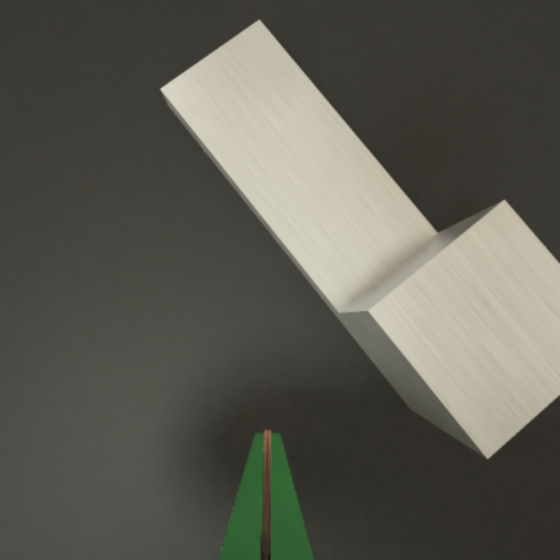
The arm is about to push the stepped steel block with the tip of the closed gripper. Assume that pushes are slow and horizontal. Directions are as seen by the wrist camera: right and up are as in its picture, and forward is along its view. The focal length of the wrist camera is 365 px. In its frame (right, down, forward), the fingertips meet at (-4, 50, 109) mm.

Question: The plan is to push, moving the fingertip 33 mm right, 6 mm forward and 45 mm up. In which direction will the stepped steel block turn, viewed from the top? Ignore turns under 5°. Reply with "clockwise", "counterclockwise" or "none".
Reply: none

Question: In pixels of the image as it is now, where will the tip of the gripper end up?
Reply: (373, 296)

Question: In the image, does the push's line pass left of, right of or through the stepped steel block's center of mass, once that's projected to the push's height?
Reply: Through it

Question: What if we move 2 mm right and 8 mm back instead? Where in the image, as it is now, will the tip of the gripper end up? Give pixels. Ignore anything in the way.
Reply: (272, 459)
